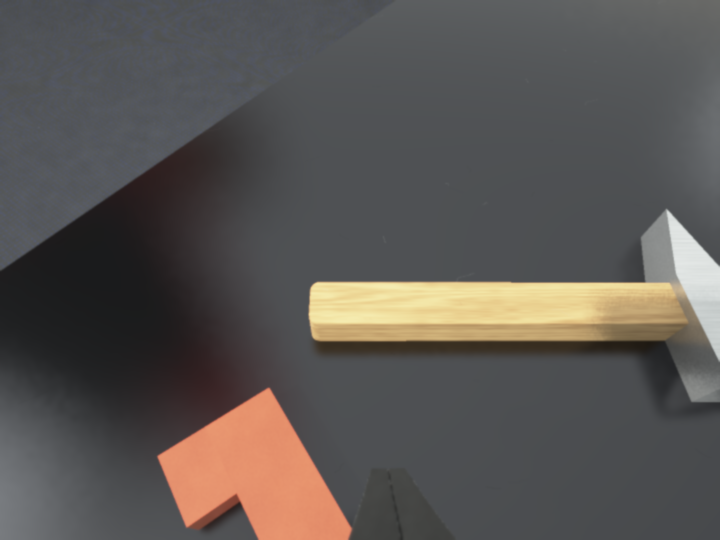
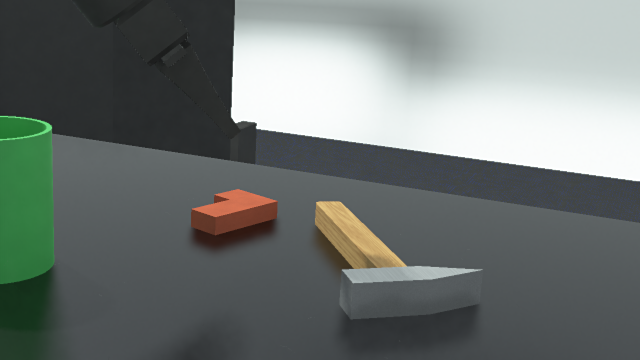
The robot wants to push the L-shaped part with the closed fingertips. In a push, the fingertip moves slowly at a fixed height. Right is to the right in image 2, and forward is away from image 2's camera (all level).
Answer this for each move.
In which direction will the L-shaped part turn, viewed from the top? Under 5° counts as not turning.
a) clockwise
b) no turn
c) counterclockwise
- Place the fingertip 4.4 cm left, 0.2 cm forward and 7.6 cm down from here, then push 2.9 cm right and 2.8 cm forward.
b
